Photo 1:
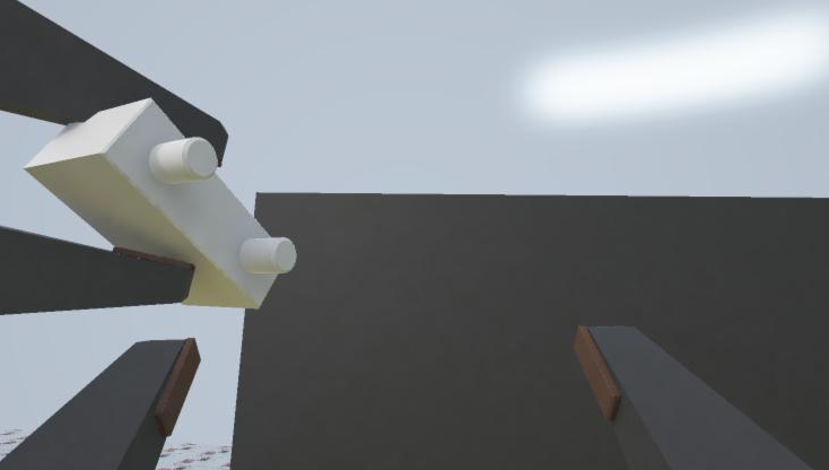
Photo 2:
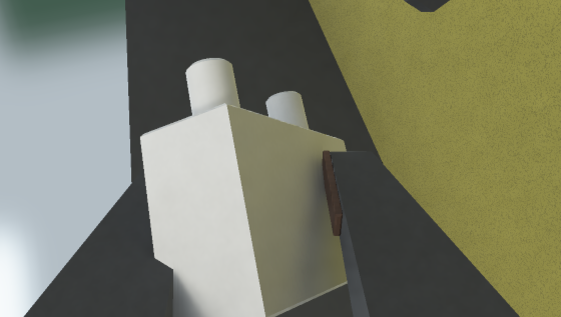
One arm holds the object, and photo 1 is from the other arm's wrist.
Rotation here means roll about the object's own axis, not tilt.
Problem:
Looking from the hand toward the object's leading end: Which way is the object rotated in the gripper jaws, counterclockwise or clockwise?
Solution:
counterclockwise

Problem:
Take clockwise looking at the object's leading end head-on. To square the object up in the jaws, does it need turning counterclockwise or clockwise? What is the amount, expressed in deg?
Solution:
counterclockwise, 29.2°
